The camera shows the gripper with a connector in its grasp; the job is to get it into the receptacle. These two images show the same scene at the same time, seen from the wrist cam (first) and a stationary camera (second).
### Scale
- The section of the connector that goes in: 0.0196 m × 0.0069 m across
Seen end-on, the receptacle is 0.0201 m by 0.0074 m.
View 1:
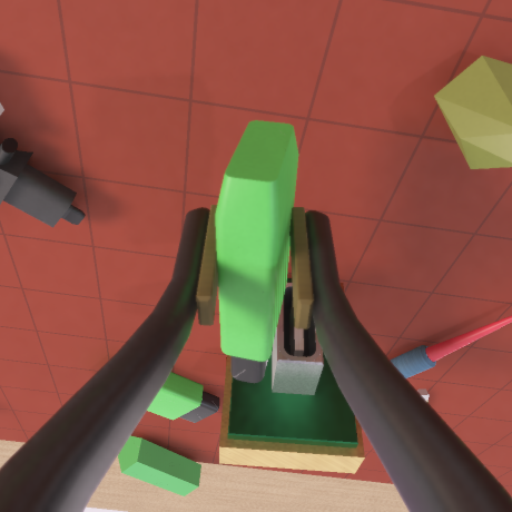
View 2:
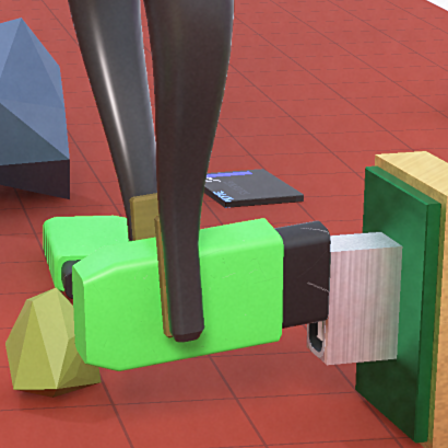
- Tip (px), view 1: (255, 344)
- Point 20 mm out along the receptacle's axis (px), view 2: (220, 309)
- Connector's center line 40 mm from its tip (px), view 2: (121, 307)
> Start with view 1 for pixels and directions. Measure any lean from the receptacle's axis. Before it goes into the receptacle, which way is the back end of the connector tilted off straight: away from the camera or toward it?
The back end is tilted 5° away from the camera.
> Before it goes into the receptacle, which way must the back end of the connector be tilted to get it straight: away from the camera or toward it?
The back end must be tilted 5° toward the camera.
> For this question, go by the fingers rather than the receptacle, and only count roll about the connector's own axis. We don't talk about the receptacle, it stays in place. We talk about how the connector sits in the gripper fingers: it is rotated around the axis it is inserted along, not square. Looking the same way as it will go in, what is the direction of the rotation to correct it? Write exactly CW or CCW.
CCW
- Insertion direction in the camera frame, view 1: [-0.02, 0.69, 0.72]
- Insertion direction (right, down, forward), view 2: [0.97, -0.08, 0.21]
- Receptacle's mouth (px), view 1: (298, 319)
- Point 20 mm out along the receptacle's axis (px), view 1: (310, 264)
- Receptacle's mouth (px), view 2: (317, 301)
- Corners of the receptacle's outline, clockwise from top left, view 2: (312, 246), (326, 257), (322, 355), (308, 343)
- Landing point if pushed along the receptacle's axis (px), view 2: (339, 269)
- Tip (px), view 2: (322, 270)
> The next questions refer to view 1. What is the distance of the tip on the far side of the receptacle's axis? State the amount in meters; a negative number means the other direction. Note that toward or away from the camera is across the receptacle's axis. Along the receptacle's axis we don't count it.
-0.0108
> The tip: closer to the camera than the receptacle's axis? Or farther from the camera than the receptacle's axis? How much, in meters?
Closer, 0.0108 m
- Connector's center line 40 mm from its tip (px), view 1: (260, 193)
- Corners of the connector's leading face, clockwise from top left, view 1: (249, 308), (278, 313), (261, 385), (228, 378)
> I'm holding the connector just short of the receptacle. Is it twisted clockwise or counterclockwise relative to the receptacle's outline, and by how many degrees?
Clockwise, 10 degrees.
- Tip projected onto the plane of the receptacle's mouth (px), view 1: (254, 351)
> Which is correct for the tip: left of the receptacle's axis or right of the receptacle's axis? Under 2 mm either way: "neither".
Left
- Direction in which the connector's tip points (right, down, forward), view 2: [0.96, -0.17, 0.22]
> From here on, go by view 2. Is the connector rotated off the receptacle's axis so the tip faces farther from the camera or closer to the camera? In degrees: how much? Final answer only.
0°
